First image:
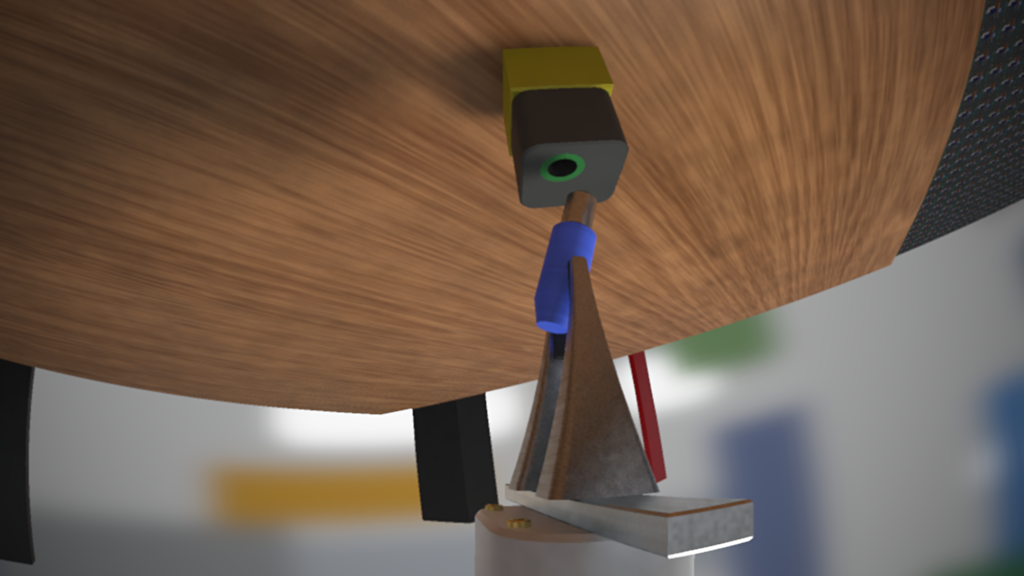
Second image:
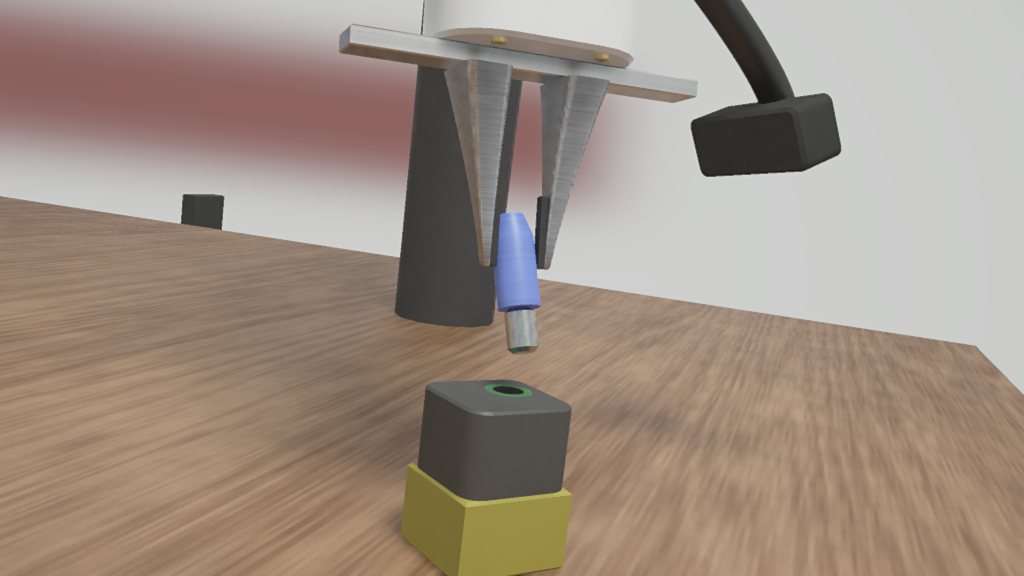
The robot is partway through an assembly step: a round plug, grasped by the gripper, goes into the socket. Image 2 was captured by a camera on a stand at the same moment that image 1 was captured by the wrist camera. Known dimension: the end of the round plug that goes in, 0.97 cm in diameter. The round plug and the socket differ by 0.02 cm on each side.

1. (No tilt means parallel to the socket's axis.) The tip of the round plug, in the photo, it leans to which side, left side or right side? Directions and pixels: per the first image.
right
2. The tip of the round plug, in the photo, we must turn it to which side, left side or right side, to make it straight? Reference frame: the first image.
left
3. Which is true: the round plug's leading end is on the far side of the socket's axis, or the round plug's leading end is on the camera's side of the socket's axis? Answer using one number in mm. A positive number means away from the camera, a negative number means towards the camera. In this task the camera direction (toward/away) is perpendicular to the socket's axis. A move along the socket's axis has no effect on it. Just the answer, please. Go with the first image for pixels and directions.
0
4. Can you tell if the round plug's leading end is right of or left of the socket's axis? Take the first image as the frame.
Right
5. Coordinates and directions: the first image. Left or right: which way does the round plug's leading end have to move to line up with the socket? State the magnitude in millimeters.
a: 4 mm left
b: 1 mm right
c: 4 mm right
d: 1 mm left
a
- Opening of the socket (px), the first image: (562, 168)
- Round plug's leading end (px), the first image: (582, 196)
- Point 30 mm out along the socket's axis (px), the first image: (580, 247)
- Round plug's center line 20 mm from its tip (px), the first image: (570, 251)
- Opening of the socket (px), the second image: (508, 390)
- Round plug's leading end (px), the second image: (523, 352)
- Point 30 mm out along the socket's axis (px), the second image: (519, 296)
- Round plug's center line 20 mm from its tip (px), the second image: (517, 289)
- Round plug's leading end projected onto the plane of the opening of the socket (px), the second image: (518, 393)
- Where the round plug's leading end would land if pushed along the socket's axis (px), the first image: (574, 164)
